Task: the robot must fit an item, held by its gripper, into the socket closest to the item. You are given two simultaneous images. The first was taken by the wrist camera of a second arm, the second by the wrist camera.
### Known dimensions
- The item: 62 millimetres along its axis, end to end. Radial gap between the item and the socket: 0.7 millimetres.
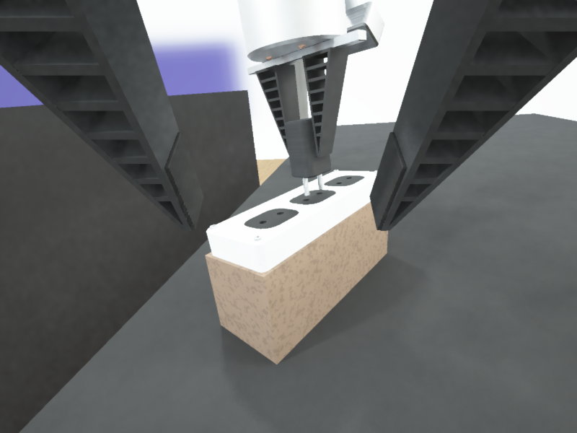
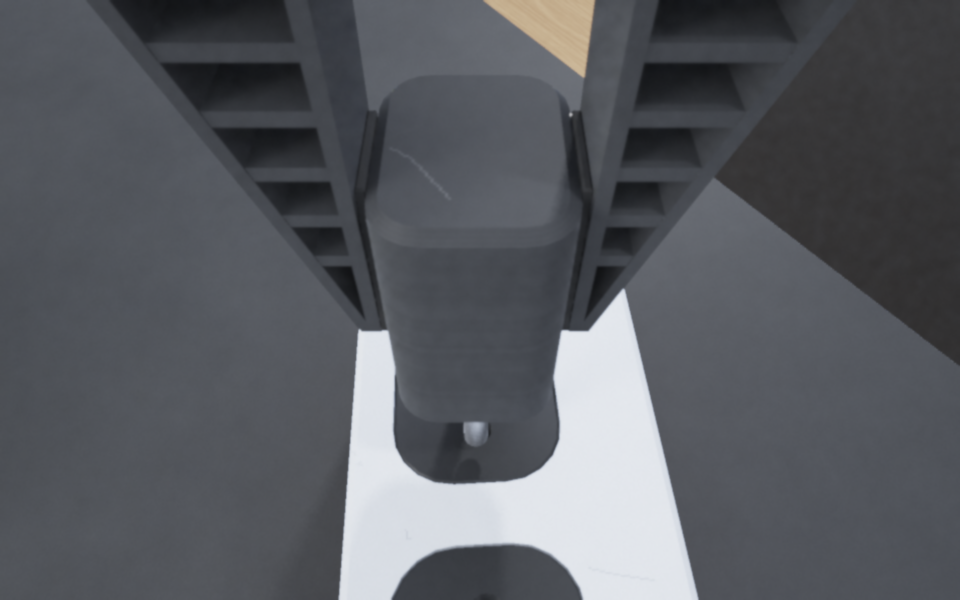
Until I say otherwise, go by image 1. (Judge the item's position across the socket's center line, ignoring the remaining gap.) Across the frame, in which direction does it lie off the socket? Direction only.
right
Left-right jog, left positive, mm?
2 mm
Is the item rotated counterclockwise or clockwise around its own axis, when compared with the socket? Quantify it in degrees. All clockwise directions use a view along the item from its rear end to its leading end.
clockwise, 3.0 degrees
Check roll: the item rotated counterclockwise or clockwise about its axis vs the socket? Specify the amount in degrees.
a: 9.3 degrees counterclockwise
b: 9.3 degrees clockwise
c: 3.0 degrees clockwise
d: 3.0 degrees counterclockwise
c
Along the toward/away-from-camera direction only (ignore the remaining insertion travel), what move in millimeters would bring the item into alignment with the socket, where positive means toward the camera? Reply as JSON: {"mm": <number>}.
{"mm": 2}
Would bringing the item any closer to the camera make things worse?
No
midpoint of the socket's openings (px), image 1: (312, 196)
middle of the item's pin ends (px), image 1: (314, 192)
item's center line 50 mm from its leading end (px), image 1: (307, 134)
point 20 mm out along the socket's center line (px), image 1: (310, 174)
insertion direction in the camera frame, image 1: [0.15, 0.93, 0.34]
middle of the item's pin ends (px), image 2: (476, 392)
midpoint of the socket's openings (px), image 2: (474, 387)
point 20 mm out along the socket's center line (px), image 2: (474, 330)
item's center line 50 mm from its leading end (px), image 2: (474, 210)
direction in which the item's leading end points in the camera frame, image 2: [0.00, 0.61, 0.79]
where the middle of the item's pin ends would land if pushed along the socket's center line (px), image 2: (476, 400)
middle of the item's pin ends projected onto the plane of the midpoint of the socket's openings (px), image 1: (314, 195)
